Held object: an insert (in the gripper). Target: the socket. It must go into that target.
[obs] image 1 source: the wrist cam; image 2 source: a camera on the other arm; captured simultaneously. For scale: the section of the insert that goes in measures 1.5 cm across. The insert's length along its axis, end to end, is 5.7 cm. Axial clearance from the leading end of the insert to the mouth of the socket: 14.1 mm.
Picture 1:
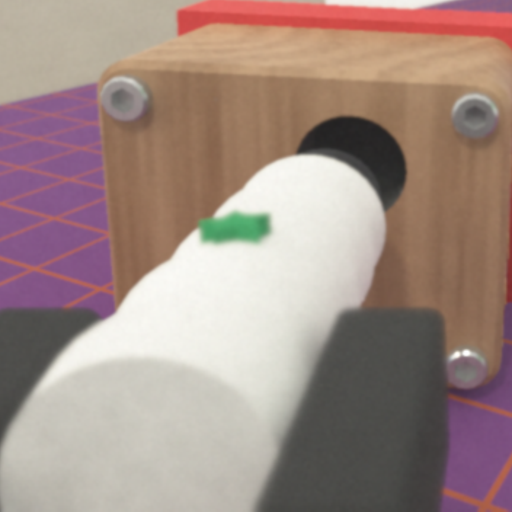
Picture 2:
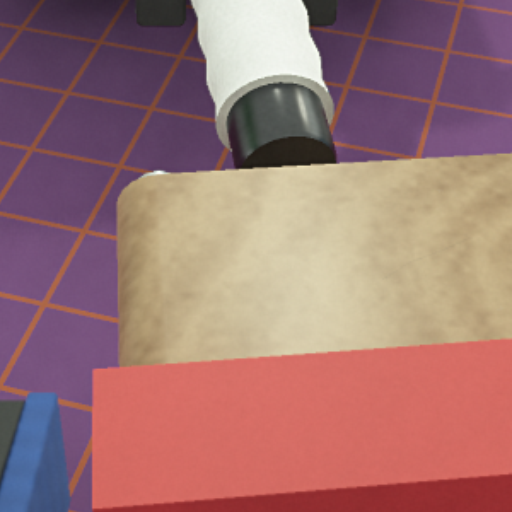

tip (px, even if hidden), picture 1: (326, 202)
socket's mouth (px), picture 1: (350, 169)
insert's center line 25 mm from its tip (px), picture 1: (278, 276)
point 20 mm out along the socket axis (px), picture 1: (313, 225)
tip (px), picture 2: (287, 170)
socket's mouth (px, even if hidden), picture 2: (299, 242)
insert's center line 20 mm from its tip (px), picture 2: (264, 76)
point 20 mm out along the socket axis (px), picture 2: (283, 147)
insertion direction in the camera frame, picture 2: [0.11, 0.72, -0.68]
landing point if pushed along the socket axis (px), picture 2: (299, 239)
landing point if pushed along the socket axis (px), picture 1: (350, 165)
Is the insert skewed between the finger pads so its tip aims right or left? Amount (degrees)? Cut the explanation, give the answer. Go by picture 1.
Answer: left, 4°
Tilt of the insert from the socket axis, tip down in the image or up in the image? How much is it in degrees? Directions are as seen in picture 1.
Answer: down, 6°
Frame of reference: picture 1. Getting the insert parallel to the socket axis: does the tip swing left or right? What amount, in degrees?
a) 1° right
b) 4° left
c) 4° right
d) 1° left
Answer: c
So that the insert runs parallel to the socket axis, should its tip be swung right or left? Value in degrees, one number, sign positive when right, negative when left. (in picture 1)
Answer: 4
